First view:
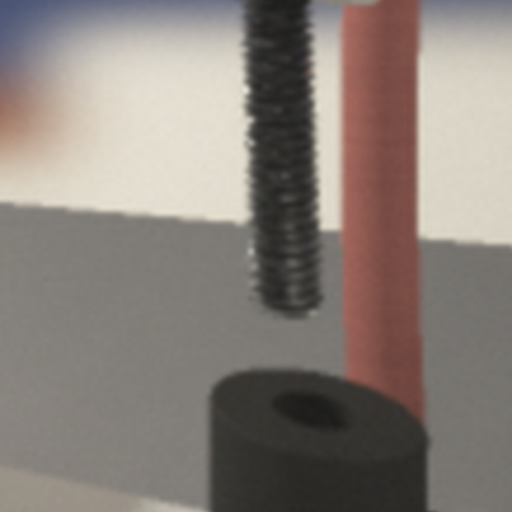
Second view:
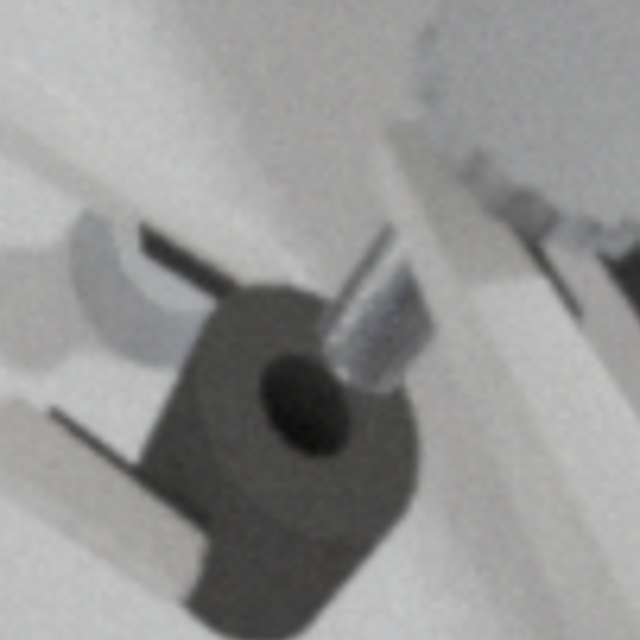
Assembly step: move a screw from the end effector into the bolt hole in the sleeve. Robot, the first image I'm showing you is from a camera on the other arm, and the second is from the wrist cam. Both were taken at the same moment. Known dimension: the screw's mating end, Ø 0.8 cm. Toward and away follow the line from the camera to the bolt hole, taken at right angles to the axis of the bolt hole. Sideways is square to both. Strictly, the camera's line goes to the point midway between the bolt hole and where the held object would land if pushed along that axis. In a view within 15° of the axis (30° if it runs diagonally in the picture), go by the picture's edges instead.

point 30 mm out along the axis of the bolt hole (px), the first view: x=316, y=154
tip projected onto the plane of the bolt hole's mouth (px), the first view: x=284, y=404
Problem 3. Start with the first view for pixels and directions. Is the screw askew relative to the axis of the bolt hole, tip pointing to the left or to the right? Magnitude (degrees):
2° right
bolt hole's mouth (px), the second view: x=305, y=405
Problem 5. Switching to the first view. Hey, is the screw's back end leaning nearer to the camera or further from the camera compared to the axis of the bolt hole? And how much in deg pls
1° further
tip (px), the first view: x=285, y=307
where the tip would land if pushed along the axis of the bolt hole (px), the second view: x=330, y=392
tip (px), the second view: x=360, y=346
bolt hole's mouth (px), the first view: x=314, y=410
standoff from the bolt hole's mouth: 12 mm
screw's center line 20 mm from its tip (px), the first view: x=280, y=136
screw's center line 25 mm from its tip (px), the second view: x=448, y=233
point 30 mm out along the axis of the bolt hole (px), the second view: x=388, y=277
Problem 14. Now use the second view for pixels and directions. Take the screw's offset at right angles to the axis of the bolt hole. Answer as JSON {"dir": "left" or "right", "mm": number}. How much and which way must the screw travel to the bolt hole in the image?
{"dir": "left", "mm": 3}
